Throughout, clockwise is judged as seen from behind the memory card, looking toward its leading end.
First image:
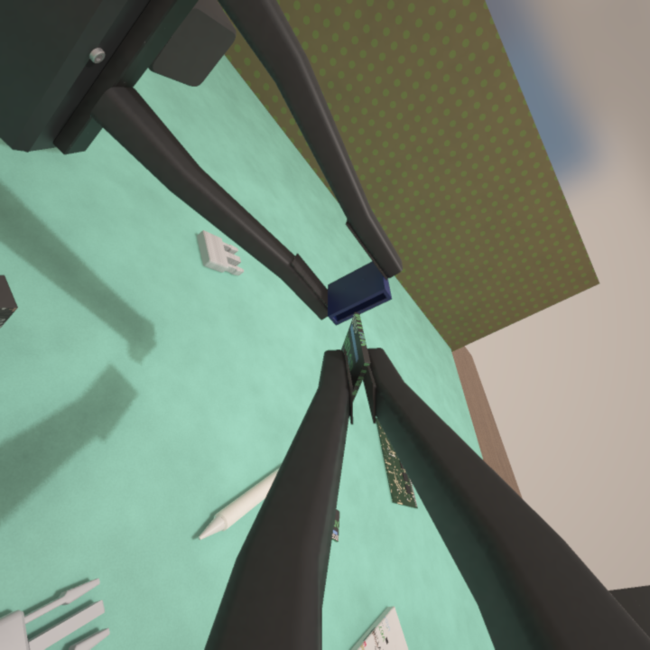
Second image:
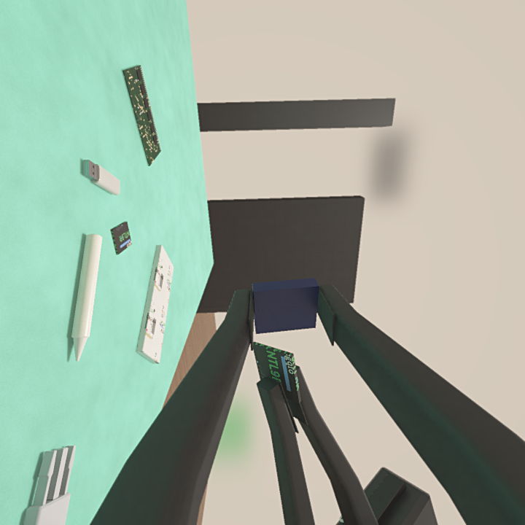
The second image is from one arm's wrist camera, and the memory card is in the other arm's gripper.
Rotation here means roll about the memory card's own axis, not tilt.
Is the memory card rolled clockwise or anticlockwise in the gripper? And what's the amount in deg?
Clockwise, 17.7°
